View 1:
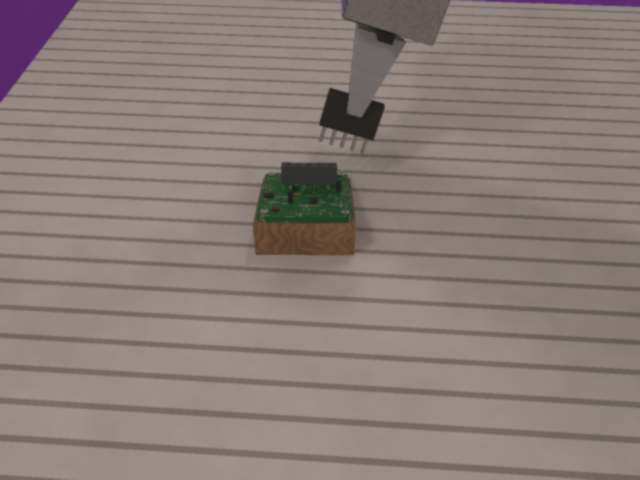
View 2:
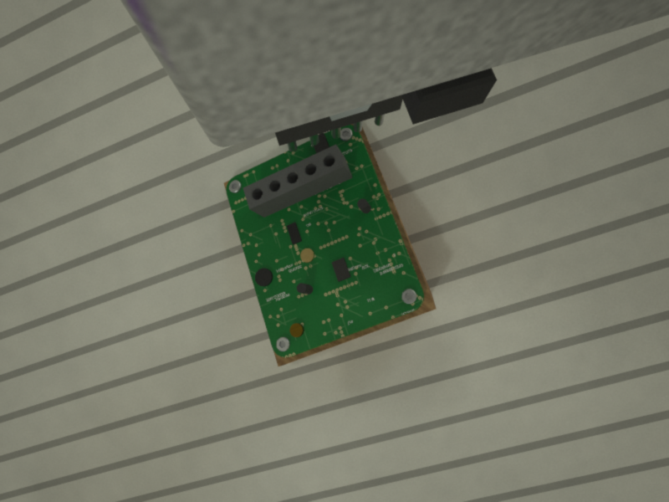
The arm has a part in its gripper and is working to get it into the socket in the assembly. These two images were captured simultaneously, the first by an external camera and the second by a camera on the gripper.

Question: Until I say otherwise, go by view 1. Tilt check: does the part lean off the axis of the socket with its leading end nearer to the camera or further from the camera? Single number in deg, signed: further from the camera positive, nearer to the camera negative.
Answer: 3
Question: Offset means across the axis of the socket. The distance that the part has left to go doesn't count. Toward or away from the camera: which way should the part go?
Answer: Toward the camera
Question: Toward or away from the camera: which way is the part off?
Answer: Away from the camera
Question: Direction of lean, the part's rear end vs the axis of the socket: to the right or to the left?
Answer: Right
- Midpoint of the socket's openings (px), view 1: [309, 164]
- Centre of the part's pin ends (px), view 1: [341, 147]
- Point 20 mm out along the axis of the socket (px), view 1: [309, 138]
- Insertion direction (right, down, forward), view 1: [-0.01, 0.89, 0.45]
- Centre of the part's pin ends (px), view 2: [336, 134]
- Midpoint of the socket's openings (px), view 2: [292, 177]
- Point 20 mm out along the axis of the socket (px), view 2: [270, 158]
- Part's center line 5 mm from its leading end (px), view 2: [336, 127]
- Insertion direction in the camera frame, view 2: [0.26, 0.16, 0.95]
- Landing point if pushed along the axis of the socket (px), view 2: [345, 149]
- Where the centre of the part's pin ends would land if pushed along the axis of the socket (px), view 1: [340, 164]
